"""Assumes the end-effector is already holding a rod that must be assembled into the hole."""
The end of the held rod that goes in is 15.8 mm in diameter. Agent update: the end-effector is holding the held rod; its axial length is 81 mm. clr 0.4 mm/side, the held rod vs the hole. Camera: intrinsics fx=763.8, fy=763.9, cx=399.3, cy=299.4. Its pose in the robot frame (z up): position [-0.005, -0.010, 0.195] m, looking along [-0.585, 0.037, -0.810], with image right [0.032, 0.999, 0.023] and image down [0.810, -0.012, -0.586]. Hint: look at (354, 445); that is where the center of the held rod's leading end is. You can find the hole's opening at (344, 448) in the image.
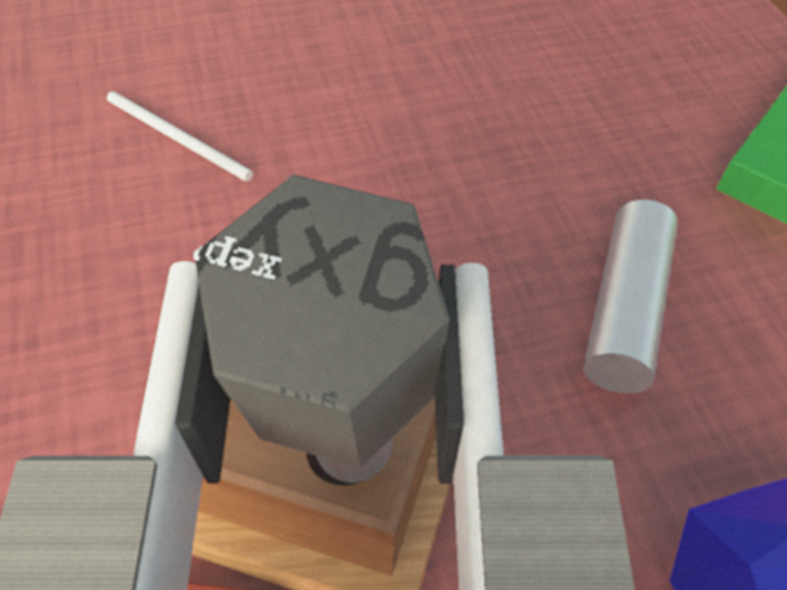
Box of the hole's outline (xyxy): [305, 413, 383, 485]
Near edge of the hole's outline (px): (347, 485)
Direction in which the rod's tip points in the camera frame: [-0.01, 0.40, 0.92]
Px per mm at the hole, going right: 4.7
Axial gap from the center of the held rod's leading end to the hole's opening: 3.8 mm
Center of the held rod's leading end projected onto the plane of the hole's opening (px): (354, 453)
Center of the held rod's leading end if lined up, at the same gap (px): (344, 440)
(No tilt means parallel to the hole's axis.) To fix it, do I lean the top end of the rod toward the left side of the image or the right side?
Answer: Right side
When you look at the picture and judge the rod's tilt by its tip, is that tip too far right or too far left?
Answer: The tip is too far right.
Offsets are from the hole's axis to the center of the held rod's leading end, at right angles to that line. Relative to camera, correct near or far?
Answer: Far
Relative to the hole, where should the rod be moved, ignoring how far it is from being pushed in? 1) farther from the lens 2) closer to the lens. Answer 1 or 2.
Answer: 1
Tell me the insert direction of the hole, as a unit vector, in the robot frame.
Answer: [0.00, 0.00, -1.00]
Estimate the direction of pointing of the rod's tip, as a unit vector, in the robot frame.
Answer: [-0.22, 0.02, -0.98]
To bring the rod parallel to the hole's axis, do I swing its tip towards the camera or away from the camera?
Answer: Towards
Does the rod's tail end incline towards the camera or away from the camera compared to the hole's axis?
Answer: Towards
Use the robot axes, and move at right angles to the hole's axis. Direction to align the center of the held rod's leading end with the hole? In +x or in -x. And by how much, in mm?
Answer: -x, 1.1 mm
